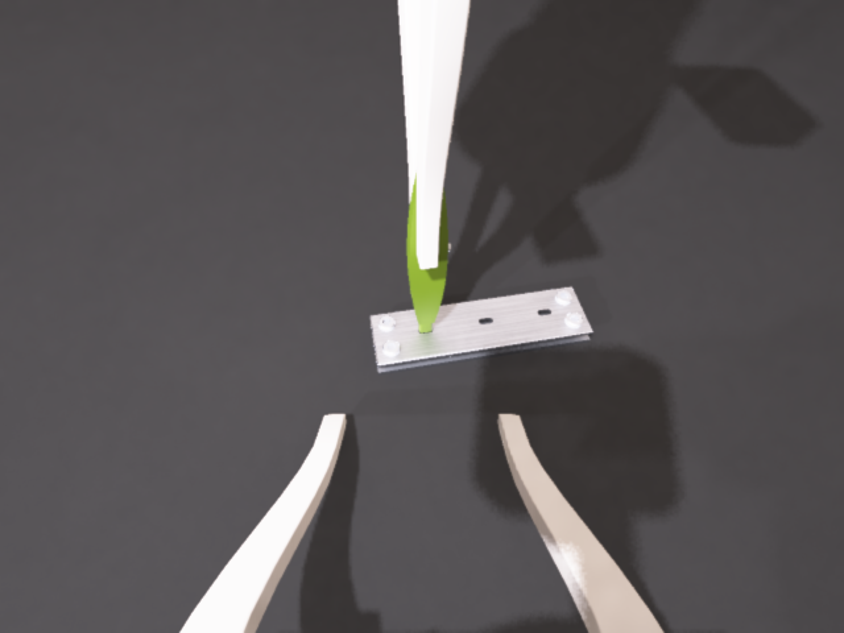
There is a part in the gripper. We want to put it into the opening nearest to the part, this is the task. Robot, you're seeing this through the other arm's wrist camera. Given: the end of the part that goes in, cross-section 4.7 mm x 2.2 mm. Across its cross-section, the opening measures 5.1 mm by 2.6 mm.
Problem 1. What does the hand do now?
It's lined up and straight, so push it straight in.
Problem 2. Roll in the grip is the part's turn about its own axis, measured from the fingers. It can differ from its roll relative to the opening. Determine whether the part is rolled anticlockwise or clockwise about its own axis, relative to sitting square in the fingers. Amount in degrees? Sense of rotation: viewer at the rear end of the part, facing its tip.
Can't tell exactly from this view: probably between 13 deg clockwise and 15 deg anticlockwise. I'd look again from closer, or from another side.
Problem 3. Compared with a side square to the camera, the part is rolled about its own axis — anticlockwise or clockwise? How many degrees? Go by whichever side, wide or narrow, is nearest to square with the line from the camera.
Unclear from this view: probably between 3 deg clockwise and 25 deg anticlockwise. A closer look or another angle would help.
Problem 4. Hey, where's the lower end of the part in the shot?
[425, 329]
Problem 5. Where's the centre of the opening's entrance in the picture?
[425, 330]
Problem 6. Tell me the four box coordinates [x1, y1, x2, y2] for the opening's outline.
[418, 326, 432, 333]
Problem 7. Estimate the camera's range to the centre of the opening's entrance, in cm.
17.8 cm
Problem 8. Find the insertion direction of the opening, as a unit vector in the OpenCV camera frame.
[-0.01, 0.60, 0.80]
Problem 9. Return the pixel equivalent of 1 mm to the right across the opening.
2.9
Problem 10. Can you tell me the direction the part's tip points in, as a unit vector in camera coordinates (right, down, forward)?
[-0.01, 0.60, 0.80]
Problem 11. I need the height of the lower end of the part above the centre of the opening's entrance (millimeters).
0.1
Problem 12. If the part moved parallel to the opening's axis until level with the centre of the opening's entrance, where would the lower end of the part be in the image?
[425, 330]
